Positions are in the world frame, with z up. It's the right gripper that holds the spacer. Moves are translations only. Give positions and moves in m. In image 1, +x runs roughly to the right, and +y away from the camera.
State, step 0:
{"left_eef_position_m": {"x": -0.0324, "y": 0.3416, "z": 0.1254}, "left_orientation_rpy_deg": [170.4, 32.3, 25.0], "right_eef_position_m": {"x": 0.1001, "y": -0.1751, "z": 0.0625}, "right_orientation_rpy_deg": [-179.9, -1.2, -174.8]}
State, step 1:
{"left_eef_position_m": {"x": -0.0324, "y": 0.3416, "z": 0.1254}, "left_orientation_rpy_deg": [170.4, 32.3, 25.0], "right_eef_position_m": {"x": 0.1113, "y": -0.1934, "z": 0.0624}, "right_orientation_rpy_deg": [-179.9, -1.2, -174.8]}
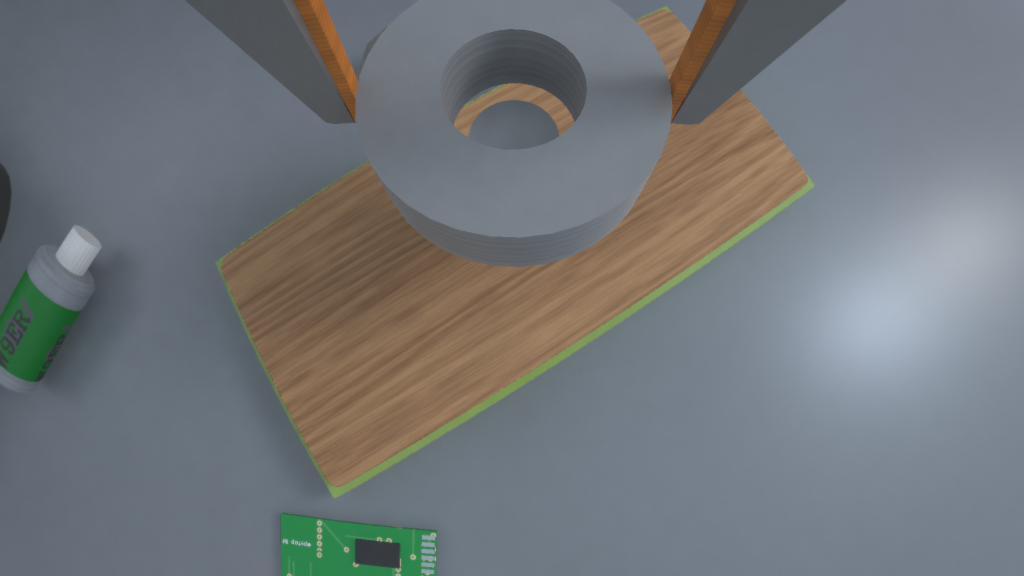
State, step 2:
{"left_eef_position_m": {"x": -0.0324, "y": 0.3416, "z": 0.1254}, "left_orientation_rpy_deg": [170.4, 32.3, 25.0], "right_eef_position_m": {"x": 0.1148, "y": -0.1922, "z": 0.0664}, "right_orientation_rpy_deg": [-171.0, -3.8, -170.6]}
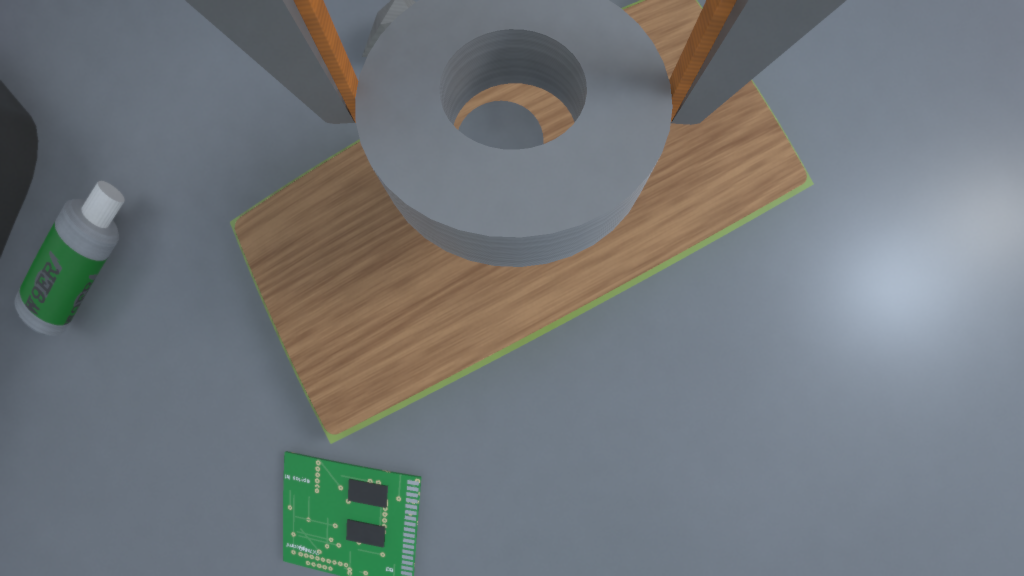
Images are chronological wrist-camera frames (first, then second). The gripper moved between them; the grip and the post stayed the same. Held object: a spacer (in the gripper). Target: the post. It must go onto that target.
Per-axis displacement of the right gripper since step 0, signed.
{"x": 0.0147, "y": -0.0171, "z": 0.0039}

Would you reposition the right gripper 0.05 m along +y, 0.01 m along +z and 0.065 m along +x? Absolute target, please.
{"x": 0.1798, "y": -0.1422, "z": 0.0764}

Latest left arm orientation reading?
[170.4, 32.3, 25.0]
